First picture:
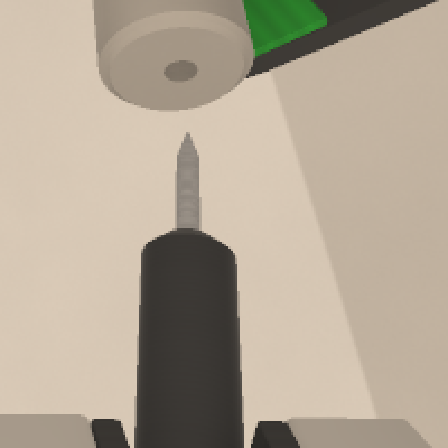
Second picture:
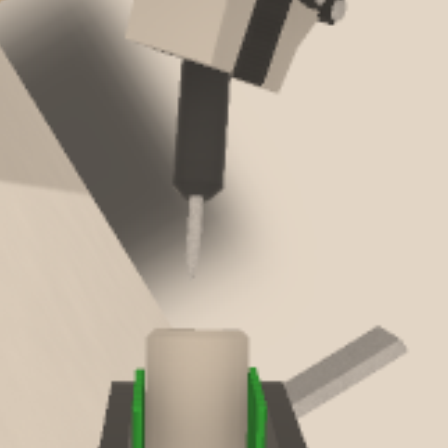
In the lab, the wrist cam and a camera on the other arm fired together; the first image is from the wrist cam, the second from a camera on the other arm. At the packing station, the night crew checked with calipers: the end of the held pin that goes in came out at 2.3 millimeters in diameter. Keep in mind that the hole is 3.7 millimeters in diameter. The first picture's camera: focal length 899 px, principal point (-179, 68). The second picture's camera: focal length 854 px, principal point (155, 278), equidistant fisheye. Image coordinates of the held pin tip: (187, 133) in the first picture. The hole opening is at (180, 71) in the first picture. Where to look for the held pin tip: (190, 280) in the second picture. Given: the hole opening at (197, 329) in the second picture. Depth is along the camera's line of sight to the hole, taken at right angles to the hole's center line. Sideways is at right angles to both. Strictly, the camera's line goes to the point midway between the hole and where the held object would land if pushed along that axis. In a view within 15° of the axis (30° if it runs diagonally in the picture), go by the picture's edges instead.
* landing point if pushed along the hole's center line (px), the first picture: (179, 79)
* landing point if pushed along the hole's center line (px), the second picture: (189, 329)
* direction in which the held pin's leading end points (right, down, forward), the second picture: [-0.08, 0.98, -0.15]

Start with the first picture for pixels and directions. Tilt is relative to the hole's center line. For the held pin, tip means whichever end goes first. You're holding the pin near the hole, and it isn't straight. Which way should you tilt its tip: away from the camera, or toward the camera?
toward

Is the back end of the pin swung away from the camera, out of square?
No

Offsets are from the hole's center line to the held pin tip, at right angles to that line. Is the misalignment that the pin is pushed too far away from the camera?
Yes

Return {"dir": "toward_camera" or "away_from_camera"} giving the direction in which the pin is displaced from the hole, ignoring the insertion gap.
{"dir": "away_from_camera"}
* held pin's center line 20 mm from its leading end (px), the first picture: (188, 290)
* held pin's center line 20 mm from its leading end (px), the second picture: (199, 166)
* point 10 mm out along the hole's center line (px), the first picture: (191, 139)
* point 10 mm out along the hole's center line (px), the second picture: (198, 269)
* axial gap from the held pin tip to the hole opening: 8.1 mm
